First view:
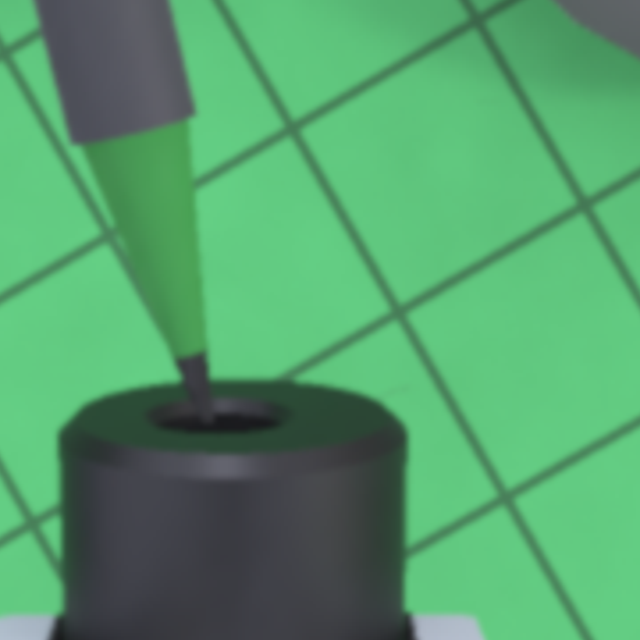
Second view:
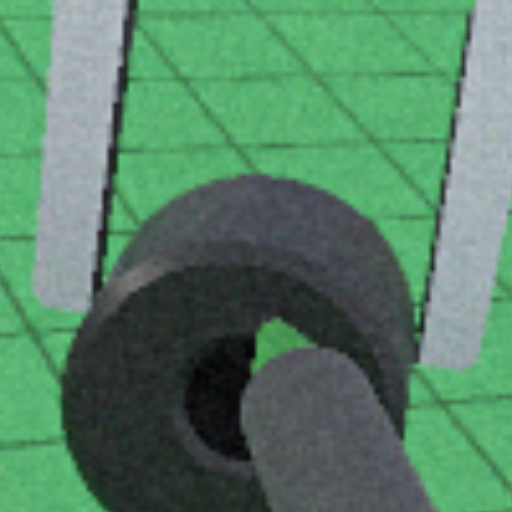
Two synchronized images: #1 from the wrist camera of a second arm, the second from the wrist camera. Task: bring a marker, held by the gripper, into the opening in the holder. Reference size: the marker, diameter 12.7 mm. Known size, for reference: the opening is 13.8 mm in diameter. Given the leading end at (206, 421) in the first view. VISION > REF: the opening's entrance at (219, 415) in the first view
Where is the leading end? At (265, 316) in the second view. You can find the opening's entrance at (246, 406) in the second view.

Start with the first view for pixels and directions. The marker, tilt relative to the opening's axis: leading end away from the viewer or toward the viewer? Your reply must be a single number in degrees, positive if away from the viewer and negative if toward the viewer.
+1
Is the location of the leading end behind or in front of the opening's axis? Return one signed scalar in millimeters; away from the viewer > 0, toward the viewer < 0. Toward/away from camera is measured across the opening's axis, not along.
-11.2
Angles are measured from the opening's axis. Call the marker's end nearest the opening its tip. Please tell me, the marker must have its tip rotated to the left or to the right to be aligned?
To the left.
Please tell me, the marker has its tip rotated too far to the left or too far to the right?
Too far to the right.
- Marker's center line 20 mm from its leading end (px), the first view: (159, 231)
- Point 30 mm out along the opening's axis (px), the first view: (216, 136)
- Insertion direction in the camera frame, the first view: [0.00, 0.98, 0.20]
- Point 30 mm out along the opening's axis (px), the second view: (213, 510)
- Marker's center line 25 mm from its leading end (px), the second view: (299, 392)
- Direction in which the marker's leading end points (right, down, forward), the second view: [-0.21, -0.27, 0.94]
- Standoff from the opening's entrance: 2.1 mm
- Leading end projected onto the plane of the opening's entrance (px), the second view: (267, 310)
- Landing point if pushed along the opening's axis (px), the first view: (207, 441)
